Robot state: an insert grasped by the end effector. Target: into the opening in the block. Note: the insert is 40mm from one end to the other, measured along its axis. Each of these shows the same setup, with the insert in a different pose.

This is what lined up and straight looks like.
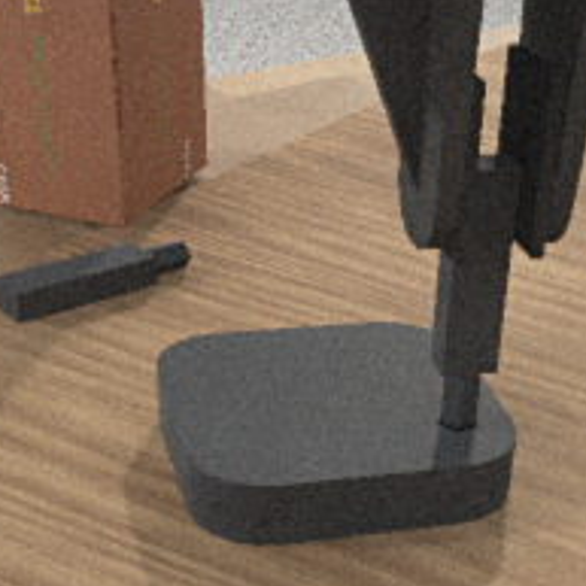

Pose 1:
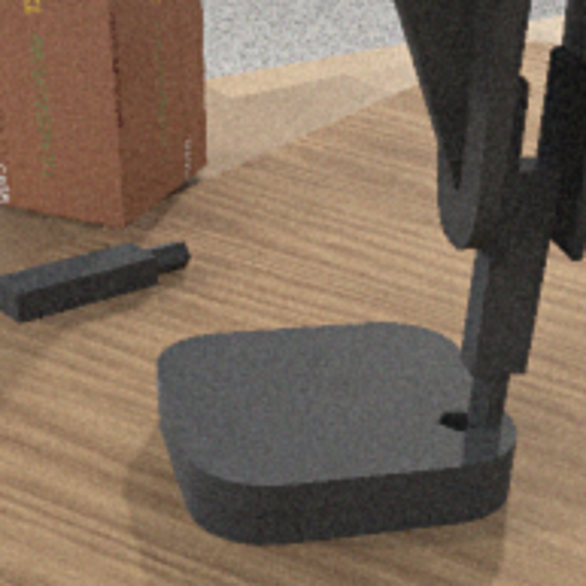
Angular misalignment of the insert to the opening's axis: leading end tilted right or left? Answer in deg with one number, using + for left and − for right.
2
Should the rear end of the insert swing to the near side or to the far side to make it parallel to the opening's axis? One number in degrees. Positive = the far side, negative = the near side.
-1
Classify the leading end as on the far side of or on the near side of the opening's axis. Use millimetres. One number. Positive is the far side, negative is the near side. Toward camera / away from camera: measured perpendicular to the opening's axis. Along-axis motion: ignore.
1
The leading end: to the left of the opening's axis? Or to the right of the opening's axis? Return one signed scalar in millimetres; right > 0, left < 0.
4

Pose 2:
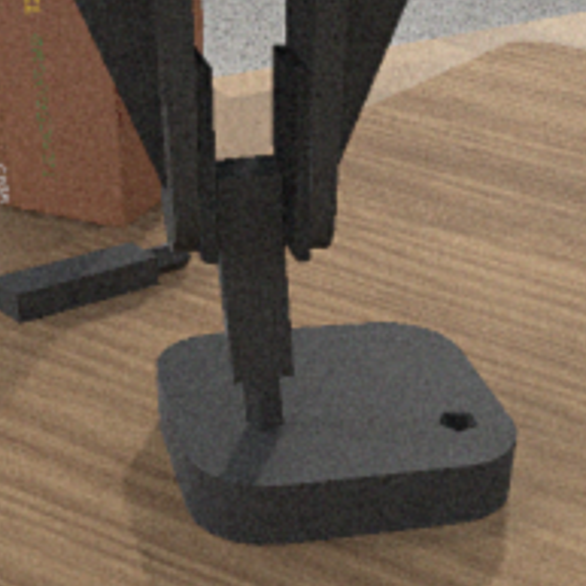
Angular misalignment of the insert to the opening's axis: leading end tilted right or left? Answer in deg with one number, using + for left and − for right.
-4
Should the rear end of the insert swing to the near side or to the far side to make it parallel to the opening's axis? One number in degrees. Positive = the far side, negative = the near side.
7
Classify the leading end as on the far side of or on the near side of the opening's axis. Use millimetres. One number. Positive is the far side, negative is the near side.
-5
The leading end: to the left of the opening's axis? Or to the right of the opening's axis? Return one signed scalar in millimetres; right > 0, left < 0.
-30

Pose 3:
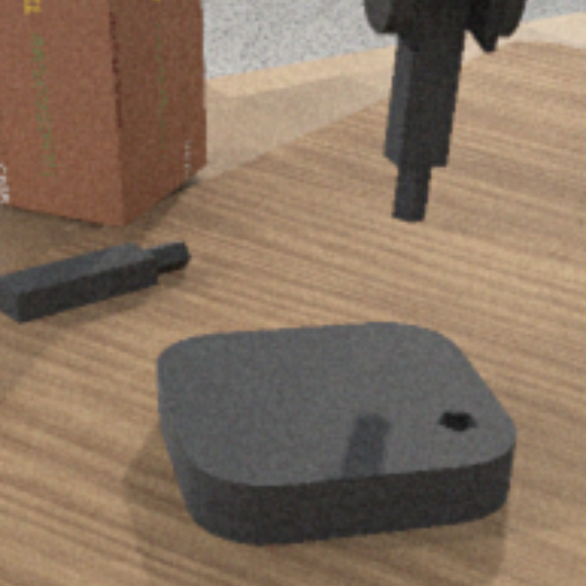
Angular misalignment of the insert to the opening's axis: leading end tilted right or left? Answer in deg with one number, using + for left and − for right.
4
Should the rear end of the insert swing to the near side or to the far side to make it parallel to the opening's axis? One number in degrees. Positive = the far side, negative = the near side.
-1
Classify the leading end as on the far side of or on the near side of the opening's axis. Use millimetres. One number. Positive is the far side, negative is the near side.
33
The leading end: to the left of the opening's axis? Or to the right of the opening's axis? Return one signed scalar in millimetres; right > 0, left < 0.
-11

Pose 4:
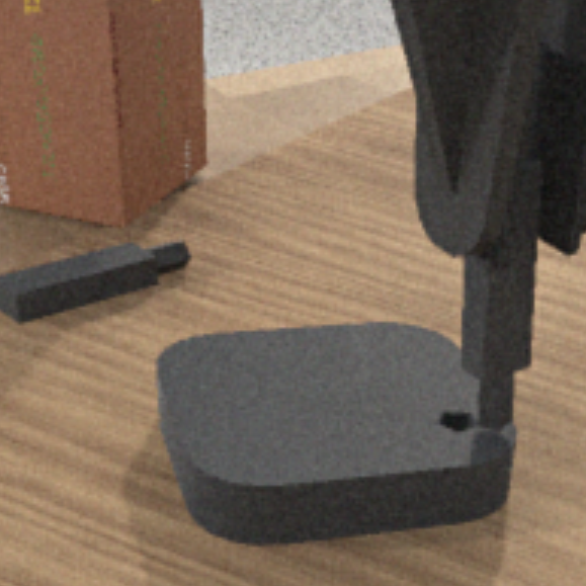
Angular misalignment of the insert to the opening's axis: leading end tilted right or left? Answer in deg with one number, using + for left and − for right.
-4
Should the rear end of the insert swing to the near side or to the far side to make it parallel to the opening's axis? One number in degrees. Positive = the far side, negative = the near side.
2
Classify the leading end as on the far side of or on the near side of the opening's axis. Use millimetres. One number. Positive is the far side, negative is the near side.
-2
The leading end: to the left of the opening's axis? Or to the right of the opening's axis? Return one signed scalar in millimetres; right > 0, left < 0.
6

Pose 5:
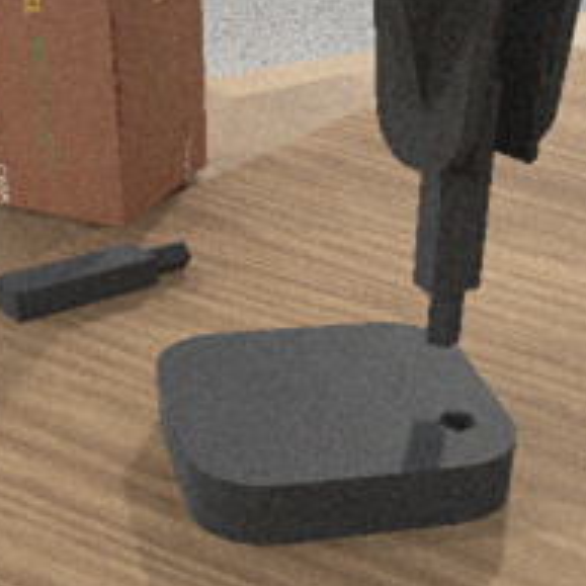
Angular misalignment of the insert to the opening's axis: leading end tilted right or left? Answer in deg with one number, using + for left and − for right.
0
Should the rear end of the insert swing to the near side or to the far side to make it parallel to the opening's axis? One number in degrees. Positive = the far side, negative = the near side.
0
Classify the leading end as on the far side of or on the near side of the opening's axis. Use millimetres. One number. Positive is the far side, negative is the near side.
11
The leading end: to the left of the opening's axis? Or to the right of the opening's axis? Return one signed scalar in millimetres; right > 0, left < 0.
-4

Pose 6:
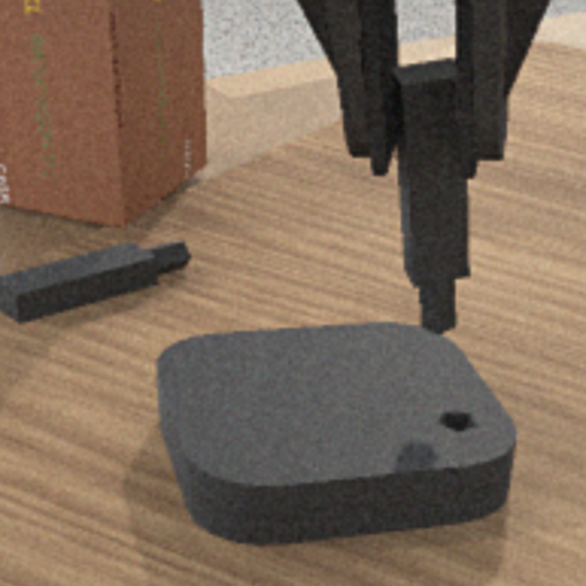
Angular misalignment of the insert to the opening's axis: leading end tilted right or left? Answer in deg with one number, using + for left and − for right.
-6
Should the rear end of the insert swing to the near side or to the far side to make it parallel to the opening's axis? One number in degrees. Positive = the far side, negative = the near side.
9
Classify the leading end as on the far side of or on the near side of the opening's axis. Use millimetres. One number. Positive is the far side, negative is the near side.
11
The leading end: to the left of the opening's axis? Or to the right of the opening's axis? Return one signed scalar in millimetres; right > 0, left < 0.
-4

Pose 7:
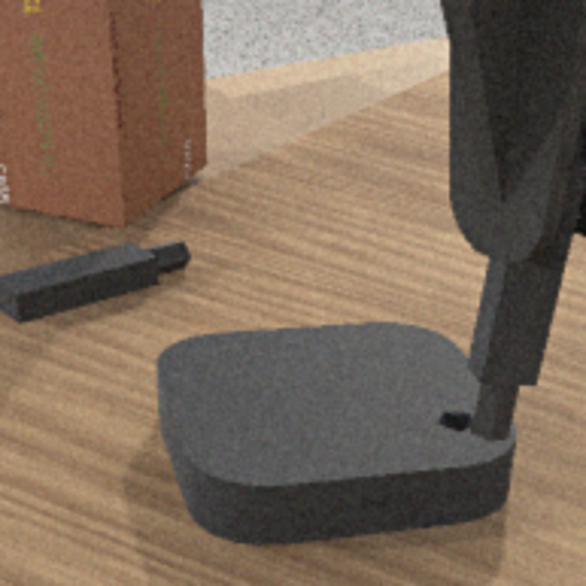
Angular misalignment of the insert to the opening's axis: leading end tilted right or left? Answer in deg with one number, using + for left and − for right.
5
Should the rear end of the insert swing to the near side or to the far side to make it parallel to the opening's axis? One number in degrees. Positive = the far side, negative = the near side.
-4
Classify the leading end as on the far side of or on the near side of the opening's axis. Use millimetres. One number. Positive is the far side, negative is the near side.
-12
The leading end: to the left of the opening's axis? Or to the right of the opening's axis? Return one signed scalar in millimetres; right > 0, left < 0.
5
